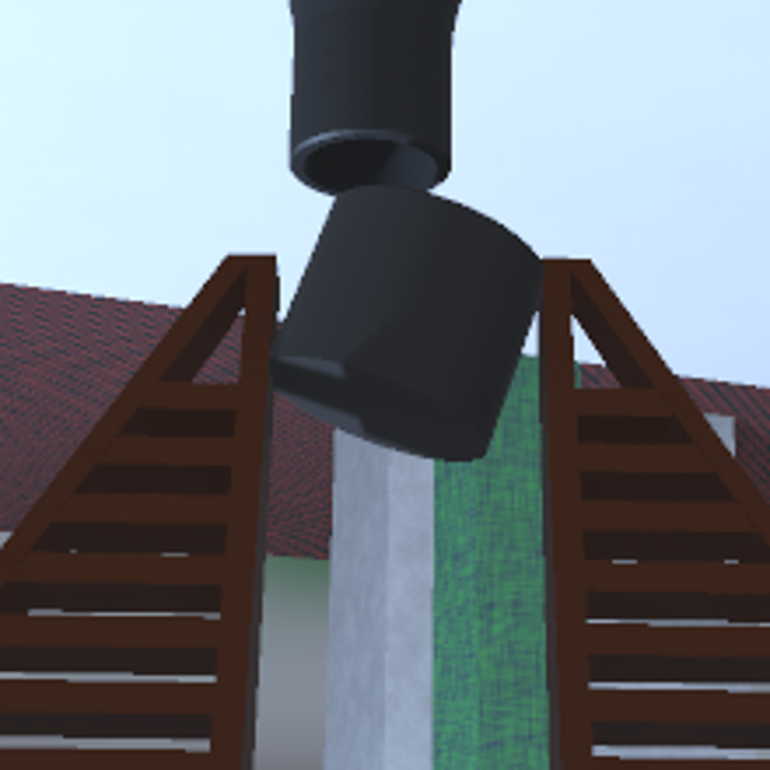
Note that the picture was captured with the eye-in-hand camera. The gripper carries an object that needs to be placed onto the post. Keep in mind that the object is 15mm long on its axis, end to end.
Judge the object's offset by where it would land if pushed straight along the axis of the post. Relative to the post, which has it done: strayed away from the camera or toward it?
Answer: toward
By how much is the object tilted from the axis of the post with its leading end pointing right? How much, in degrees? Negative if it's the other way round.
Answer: 19
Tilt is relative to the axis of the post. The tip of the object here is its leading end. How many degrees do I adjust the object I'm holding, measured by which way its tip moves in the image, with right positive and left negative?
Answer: -19°
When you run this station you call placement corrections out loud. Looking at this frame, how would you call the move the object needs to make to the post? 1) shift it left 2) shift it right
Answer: 1
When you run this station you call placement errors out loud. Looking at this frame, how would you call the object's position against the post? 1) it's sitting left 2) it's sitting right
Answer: 2
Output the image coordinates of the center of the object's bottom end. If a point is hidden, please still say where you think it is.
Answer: [439, 243]
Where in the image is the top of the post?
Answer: [370, 169]
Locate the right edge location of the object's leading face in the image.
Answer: [547, 279]
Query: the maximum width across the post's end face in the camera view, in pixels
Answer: 163
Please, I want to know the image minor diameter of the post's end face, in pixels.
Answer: 70
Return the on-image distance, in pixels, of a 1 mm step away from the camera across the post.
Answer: 5.0
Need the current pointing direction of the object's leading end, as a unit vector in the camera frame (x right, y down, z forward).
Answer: [0.34, -0.86, 0.37]
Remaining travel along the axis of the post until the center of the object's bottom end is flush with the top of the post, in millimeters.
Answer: 8 mm
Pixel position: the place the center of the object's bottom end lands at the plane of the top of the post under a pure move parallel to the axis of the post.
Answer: [439, 150]
